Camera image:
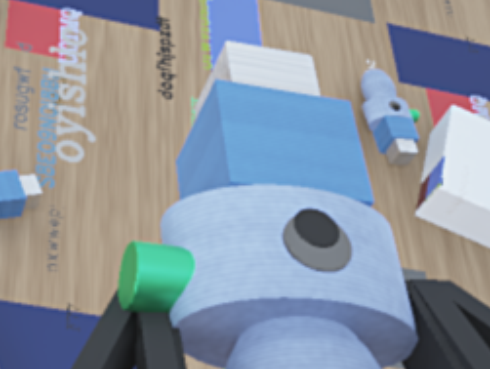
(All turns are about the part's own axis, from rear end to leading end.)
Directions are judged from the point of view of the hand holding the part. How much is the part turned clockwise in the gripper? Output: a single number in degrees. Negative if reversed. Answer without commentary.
14
